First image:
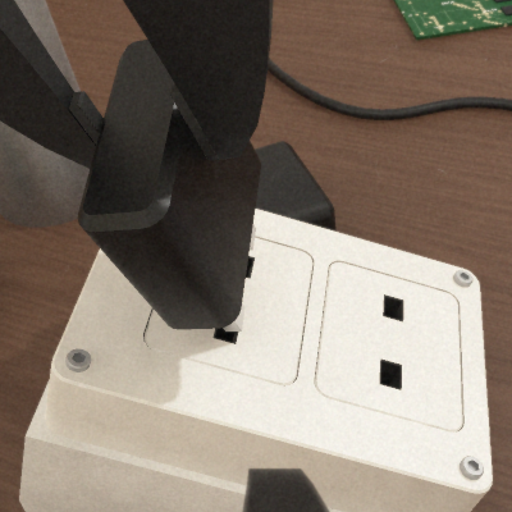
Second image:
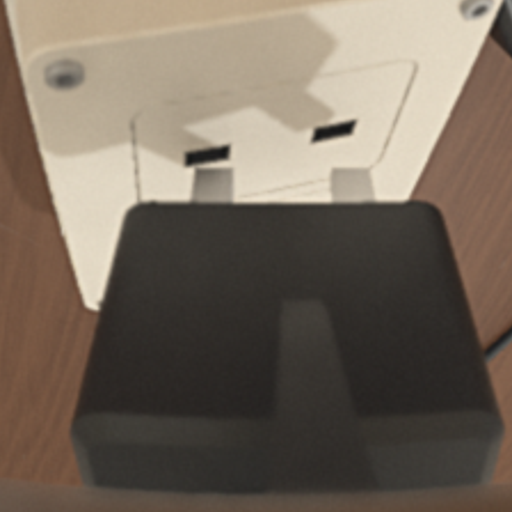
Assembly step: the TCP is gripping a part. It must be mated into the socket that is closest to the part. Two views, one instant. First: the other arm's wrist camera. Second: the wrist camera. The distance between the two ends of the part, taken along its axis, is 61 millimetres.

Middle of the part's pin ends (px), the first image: [242, 279]
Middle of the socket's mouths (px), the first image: [235, 295]
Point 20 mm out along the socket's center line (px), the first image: [254, 239]
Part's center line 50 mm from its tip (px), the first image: [161, 155]
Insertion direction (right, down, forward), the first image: [-0.25, 0.70, 0.67]
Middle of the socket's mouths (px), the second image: [271, 144]
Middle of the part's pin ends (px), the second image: [282, 176]
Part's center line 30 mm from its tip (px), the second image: [284, 298]
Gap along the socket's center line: 6.2 mm
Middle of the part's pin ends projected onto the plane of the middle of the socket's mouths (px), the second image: [272, 144]
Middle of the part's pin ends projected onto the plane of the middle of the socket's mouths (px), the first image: [236, 295]
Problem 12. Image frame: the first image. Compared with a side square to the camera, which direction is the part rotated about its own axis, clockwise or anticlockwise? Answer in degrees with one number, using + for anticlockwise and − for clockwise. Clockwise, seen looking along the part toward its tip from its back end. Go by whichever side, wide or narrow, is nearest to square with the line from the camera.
-35.7
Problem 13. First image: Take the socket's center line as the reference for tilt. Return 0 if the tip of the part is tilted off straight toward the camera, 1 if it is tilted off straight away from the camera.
1
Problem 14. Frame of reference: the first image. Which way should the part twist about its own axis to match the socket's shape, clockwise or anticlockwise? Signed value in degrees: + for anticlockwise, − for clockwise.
-1.5
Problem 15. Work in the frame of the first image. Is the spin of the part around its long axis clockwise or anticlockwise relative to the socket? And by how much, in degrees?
Anticlockwise, 1.5°
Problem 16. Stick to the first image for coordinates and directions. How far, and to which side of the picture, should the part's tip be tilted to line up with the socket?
26.9° to the left
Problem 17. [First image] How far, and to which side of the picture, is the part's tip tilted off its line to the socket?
26.9° to the right
